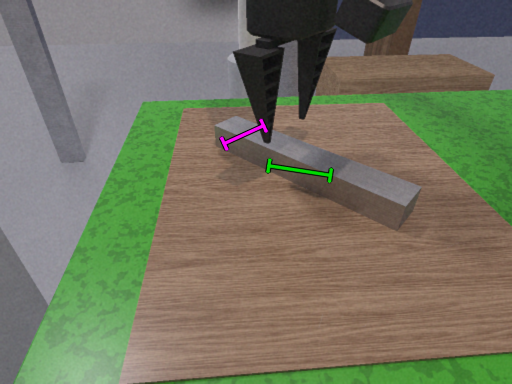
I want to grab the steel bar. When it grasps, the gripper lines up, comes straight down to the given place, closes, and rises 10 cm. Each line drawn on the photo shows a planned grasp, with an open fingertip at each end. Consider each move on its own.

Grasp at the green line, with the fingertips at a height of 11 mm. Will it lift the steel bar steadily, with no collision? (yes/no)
no

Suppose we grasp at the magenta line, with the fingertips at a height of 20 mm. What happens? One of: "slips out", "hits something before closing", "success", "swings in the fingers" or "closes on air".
swings in the fingers
